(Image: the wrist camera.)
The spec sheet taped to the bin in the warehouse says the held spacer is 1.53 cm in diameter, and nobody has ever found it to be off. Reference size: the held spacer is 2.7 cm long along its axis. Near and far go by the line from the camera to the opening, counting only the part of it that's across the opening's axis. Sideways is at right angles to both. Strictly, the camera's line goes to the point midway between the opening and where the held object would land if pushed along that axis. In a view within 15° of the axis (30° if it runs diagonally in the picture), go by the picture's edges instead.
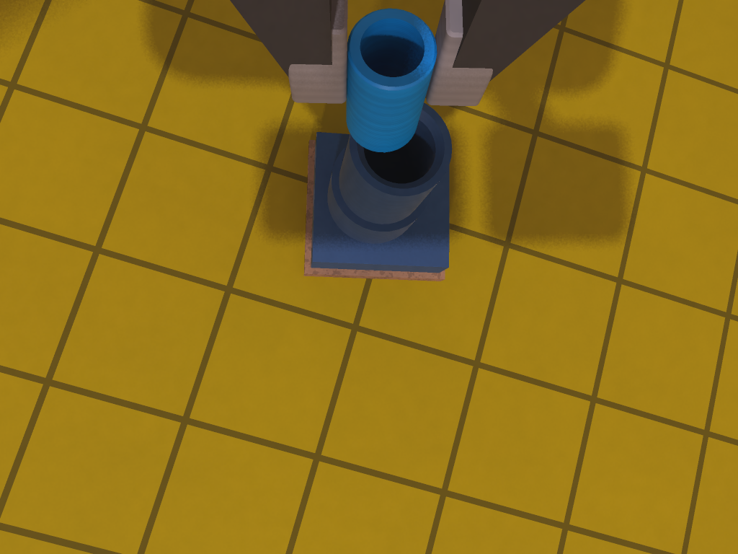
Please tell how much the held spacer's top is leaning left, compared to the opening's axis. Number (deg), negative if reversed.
6
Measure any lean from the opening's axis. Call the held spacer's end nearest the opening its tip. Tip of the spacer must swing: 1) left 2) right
1
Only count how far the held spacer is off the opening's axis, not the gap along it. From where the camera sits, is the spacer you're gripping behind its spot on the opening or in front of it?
Behind
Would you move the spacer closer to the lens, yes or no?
Yes
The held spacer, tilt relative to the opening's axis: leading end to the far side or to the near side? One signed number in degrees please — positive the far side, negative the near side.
-1
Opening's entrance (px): (401, 145)
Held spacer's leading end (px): (382, 118)
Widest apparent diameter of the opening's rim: 74 px
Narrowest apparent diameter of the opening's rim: 69 px
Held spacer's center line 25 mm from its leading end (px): (391, 53)
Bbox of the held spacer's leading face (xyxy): [346, 85, 417, 152]
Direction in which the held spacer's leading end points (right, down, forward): [-0.04, 0.18, 0.98]
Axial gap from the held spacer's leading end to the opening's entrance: 0.41 cm
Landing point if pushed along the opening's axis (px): (379, 125)
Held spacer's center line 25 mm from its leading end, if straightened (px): (404, 61)
